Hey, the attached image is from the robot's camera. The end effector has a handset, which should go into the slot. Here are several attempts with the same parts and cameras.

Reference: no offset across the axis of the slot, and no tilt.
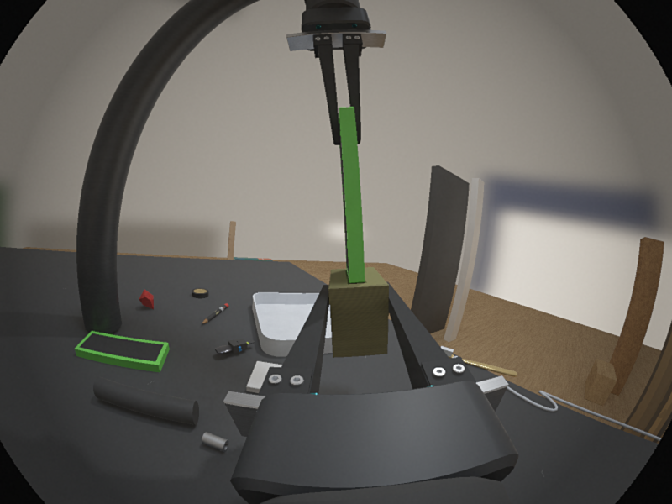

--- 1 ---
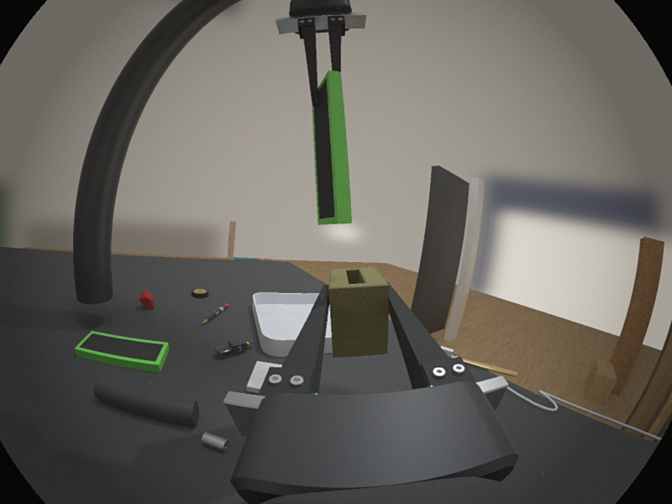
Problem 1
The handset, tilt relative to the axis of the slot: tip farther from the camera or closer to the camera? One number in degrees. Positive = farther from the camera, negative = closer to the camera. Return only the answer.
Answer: 0

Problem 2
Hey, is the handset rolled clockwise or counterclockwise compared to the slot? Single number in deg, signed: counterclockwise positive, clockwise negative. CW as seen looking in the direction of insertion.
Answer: 21

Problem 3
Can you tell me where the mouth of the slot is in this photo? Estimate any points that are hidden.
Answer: (354, 275)

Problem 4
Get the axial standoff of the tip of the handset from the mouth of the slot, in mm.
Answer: 40

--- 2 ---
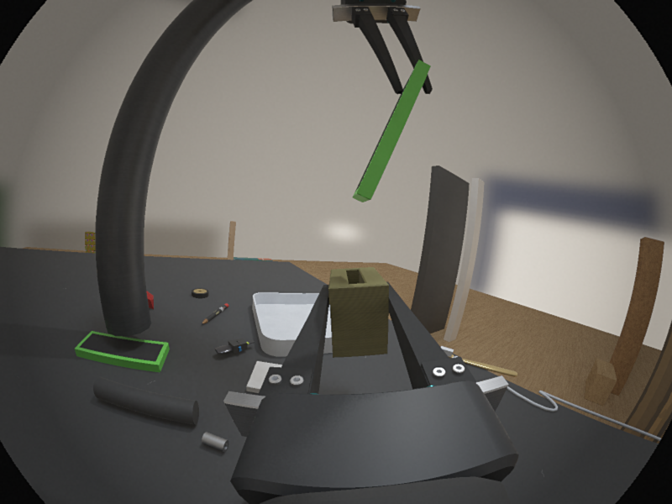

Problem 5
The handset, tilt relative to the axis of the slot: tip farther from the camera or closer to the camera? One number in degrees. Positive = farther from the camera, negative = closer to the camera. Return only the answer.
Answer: 1

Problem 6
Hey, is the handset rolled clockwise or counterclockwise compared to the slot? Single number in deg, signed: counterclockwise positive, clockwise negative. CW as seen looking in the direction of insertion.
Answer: 0

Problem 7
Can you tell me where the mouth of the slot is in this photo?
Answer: (354, 275)

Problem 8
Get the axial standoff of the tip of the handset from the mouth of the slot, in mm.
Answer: 59

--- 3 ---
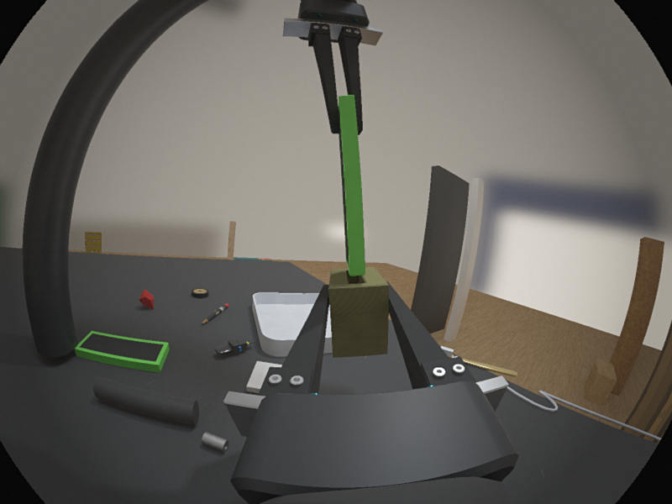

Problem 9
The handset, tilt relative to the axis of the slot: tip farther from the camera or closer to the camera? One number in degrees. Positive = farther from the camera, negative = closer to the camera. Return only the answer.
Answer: 2

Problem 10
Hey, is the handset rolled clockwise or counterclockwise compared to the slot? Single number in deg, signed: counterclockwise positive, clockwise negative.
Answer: 1

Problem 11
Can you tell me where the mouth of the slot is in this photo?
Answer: (354, 275)

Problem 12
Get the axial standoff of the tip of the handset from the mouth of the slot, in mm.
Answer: 7

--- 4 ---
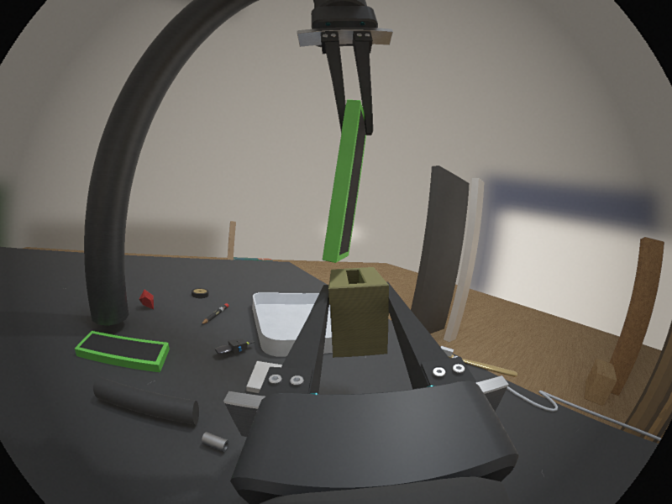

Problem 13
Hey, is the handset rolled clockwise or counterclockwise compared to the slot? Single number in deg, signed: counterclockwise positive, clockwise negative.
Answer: -13

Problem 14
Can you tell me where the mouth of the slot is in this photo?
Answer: (354, 275)

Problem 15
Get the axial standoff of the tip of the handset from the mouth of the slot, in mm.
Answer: 13

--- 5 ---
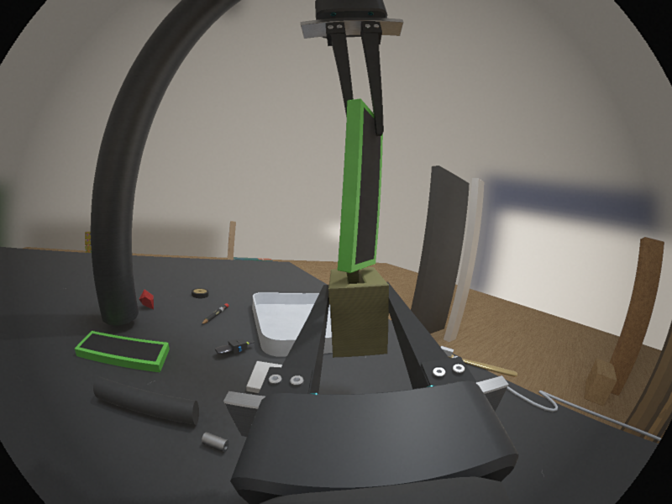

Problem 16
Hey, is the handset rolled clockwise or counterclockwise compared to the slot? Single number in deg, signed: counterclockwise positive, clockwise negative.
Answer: -29

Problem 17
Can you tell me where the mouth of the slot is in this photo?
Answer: (354, 275)

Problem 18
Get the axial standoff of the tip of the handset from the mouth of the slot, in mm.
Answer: 7

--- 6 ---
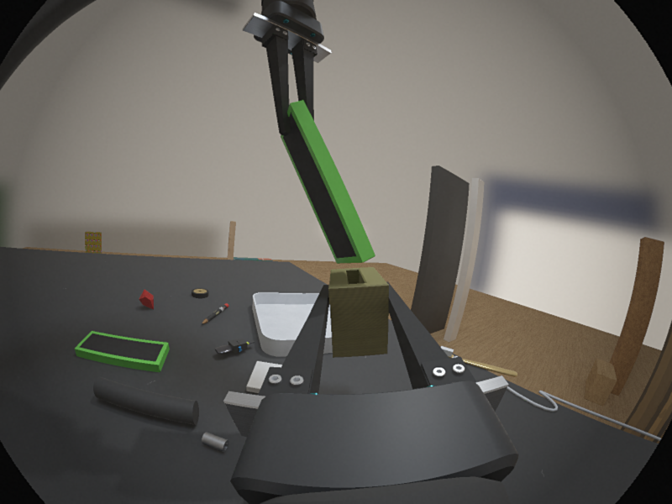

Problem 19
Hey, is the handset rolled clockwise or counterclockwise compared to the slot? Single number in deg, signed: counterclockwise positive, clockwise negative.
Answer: 22

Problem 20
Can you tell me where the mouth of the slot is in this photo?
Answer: (354, 275)

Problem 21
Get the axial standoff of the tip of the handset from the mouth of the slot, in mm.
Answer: 12
